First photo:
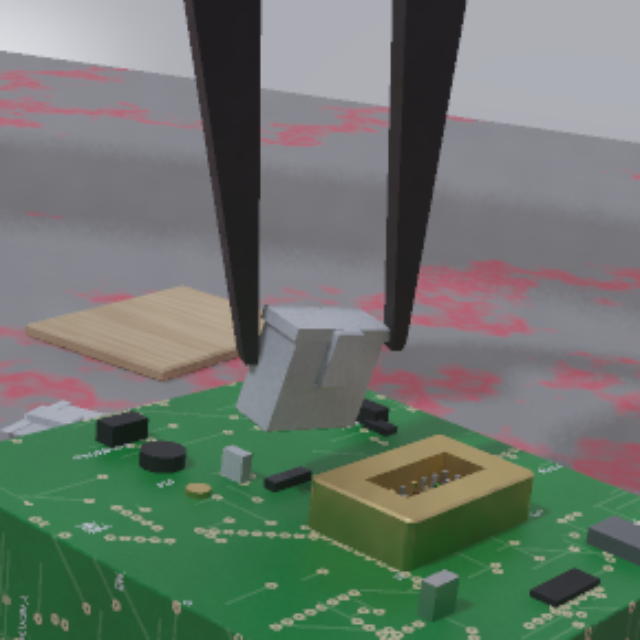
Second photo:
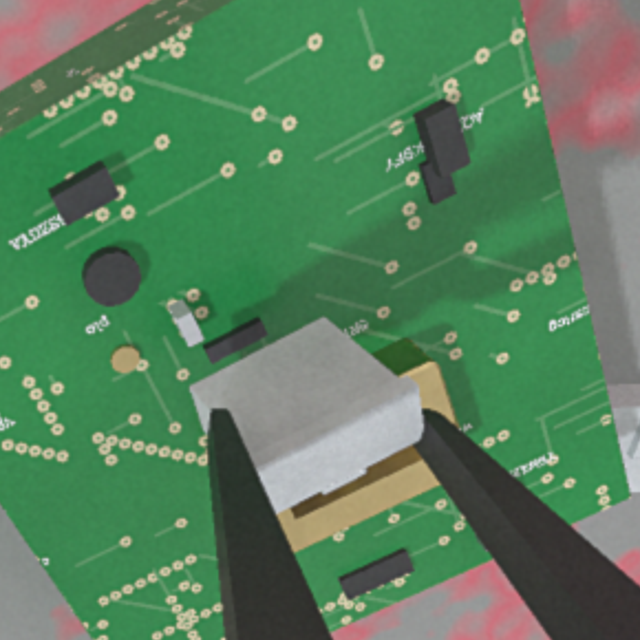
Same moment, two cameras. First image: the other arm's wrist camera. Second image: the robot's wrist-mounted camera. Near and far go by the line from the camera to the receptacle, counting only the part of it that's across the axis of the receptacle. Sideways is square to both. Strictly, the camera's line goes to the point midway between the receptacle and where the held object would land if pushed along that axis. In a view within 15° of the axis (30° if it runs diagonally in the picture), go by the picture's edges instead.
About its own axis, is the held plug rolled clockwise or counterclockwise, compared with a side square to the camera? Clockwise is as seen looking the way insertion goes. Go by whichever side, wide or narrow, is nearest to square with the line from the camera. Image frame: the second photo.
Clockwise

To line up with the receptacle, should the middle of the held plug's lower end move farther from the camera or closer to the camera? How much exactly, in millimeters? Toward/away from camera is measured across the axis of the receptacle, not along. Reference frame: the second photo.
22.4 mm farther

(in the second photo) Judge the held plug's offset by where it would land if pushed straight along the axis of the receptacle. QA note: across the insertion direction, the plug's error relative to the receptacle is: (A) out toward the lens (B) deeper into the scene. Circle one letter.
A

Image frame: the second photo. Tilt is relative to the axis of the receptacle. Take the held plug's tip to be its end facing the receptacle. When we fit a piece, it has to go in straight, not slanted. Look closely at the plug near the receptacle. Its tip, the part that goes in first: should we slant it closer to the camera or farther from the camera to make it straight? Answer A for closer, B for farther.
B

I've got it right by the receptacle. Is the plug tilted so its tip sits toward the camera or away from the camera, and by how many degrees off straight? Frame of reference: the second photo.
Tip toward the camera, 11°

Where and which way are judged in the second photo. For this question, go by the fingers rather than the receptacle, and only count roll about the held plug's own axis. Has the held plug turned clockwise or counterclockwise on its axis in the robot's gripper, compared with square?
Counterclockwise

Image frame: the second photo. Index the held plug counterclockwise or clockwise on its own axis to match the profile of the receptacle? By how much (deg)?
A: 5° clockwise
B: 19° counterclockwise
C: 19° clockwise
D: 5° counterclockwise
D

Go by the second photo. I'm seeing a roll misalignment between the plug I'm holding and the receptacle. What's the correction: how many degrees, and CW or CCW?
5° CCW
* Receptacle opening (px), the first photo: [426, 473]
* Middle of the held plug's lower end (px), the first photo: [295, 419]
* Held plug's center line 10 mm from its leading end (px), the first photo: [315, 360]
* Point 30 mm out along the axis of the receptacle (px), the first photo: [452, 279]
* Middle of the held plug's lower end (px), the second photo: [261, 373]
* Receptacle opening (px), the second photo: [349, 468]
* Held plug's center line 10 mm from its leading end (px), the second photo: [305, 417]
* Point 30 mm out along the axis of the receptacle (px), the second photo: [464, 617]
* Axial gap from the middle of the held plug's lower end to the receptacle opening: 2.8 mm
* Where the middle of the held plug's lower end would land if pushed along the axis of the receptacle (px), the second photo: [253, 363]
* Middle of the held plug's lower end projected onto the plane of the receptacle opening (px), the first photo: [293, 436]
